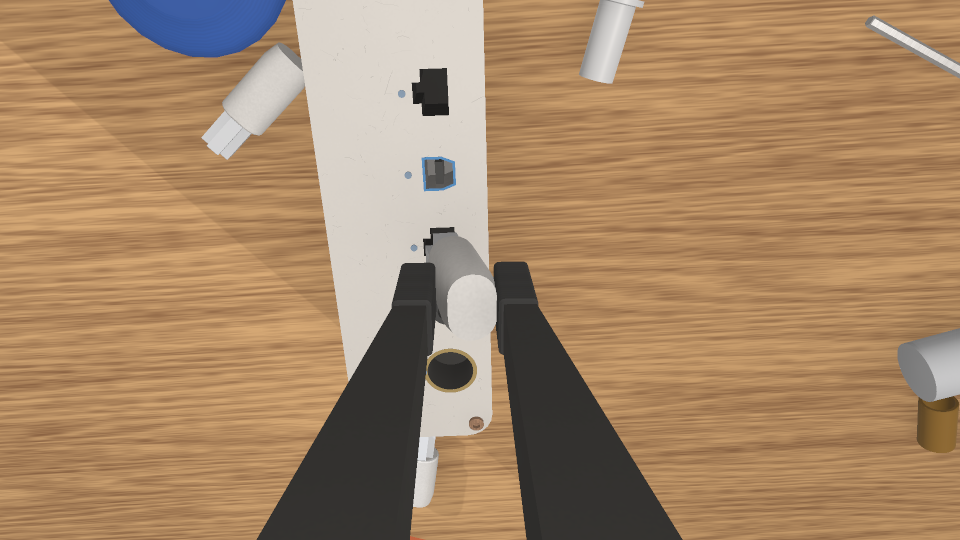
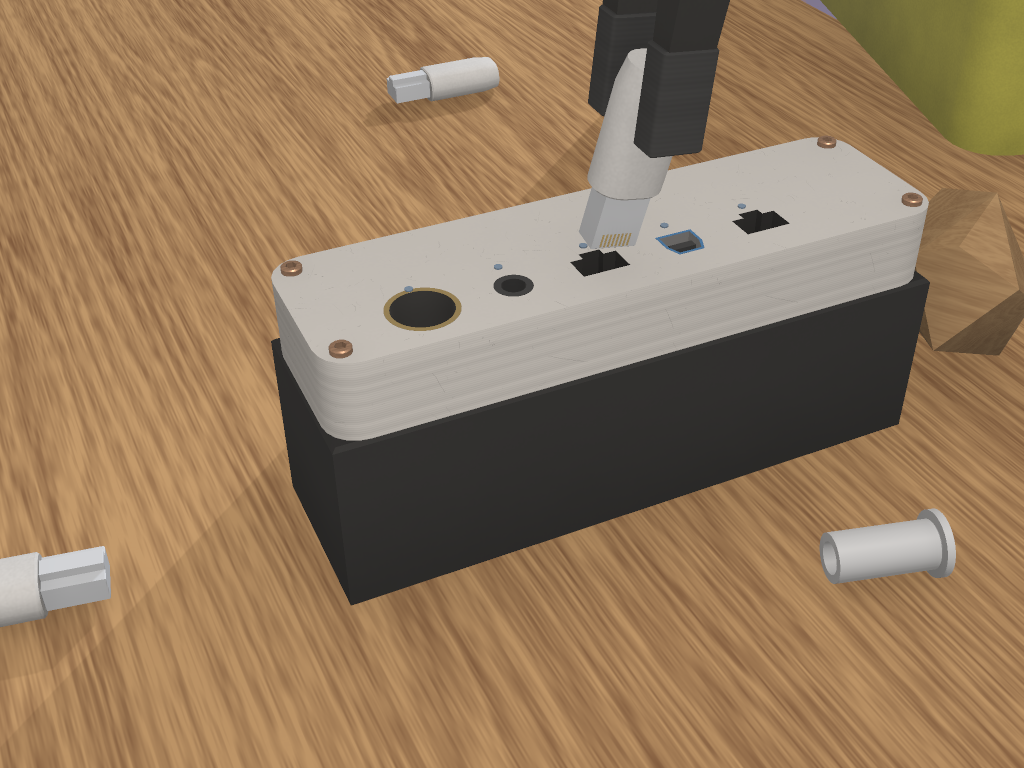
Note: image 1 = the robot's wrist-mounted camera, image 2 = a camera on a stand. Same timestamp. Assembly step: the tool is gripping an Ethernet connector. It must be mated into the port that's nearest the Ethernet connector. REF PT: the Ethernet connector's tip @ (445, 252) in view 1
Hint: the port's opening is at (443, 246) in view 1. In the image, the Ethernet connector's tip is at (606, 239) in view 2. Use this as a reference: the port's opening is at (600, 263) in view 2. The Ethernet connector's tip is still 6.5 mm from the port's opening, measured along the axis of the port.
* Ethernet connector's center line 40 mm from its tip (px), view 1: (468, 299)
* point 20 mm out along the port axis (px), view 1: (441, 278)
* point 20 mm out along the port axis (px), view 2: (602, 186)
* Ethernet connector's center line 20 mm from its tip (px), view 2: (629, 165)
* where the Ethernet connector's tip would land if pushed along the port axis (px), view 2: (605, 263)
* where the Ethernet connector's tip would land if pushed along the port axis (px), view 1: (445, 243)

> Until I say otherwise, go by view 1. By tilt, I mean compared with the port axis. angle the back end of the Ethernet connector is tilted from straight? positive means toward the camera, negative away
+10°

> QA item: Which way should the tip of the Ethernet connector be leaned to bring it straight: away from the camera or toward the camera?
The tip should be leaned 10° toward the camera.

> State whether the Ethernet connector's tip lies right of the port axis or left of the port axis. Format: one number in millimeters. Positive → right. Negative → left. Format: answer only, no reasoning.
1

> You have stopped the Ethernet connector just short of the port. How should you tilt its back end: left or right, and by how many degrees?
Left, 8°

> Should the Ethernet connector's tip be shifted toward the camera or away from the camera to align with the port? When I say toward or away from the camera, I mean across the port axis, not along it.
away

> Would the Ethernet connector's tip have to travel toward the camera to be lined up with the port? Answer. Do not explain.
no

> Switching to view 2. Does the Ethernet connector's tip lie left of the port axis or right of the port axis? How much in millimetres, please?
right, 1 mm

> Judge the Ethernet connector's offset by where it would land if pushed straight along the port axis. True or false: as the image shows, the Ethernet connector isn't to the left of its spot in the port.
True

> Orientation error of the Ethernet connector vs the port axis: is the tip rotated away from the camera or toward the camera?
away

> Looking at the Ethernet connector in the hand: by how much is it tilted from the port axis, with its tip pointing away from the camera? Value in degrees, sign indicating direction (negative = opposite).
3

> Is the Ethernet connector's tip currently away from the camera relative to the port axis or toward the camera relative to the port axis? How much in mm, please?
0 mm
